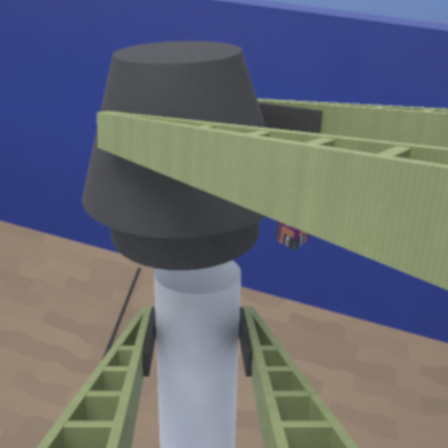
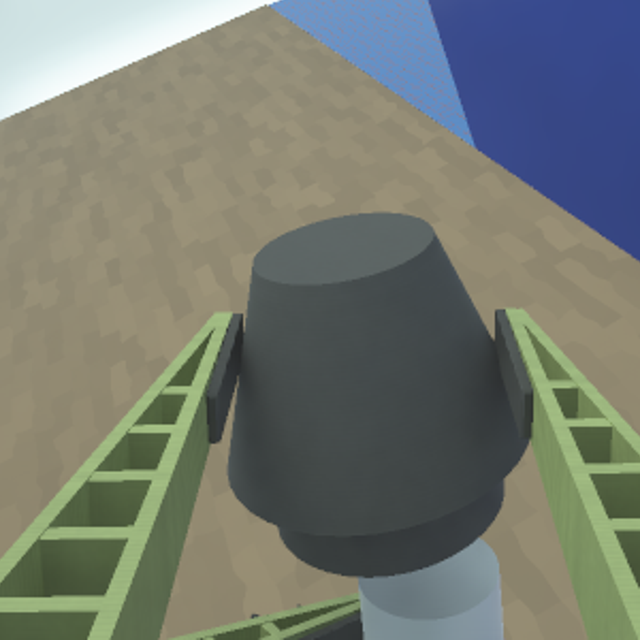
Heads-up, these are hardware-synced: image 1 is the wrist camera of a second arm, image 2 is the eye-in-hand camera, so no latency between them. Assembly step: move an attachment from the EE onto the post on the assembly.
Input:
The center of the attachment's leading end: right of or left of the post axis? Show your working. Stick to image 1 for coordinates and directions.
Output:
Leading end at [185, 230], post at [197, 271]
Gap along the axis ≈ 11.9 mm
Pushed straight on, it lands at [186, 279]
Its miss has a component of 11.4 px left
Scale that way ≈ 4.37 px/mm
Offset = 11.4 / 4.37 = 2.6 mm
Answer: left

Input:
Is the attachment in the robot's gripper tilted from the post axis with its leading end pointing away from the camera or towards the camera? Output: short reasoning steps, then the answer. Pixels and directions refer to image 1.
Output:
Leading end at [185, 230]
30 mm back along its center line: [179, 93]
If it were straight, that would be at [184, 91]
The difference has a component of 2.0 px towards the camera
At about 0.86 px/mm, that's 2.0 / 0.86 = 2.3 mm
Its back end leans asin(2.3 / 30) = 4° that way, so its leading end points away from the camera
Answer: away

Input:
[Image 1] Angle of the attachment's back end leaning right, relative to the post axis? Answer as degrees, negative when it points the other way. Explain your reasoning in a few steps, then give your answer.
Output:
Leading end at [185, 230]
30 mm back along its center line: [179, 93]
If it were straight, that would be at [184, 91]
The difference has a component of 5.0 px left
At about 5.17 px/mm, that's 5.0 / 5.17 = 1.0 mm
Its back end leans asin(1.0 / 30) = 2° that way, so its leading end points right
Answer: -2

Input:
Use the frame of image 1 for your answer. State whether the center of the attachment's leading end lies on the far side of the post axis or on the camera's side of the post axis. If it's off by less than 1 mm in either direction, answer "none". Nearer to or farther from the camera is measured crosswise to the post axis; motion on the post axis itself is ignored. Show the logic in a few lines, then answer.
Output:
Image 1: leading end at [185, 230], post at [197, 271]
Image 2: leading end at [390, 498], post at [428, 569]
Let g be the gap along the axis, d the offset away from image 1's camera, and s the offset to the right in image 1
s ≈ -2.6 mm
In image 1 it looks 8.7 mm out along the axis: 0.88 g + 0.48 d + 0.01 s = 8.7
In image 2 it looks -4.4 mm across the axis (right is positive): 0.77 d + 0.63 s = -4.4
Solving: g = 11.9 mm, d = -3.6 mm
Answer: camera's side
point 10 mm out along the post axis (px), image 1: [197, 232]
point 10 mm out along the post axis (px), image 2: [422, 507]
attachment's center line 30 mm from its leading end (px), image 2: [353, 301]
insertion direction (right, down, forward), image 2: [0.09, 0.97, 0.22]
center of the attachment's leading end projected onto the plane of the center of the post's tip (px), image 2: [397, 572]
